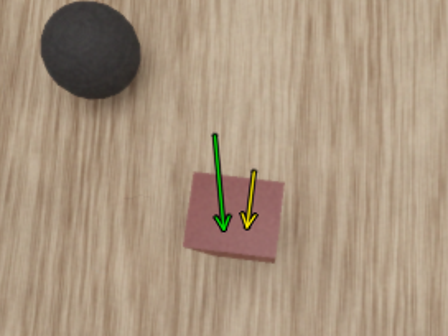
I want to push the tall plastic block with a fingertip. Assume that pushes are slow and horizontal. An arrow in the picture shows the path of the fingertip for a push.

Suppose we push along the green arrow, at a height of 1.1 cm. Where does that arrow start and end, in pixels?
From (214, 135) to (223, 229)

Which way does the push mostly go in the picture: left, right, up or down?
down

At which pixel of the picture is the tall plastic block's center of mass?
(242, 226)

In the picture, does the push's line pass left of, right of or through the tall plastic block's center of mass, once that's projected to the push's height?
Left of it

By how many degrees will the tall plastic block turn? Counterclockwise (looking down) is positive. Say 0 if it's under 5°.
38
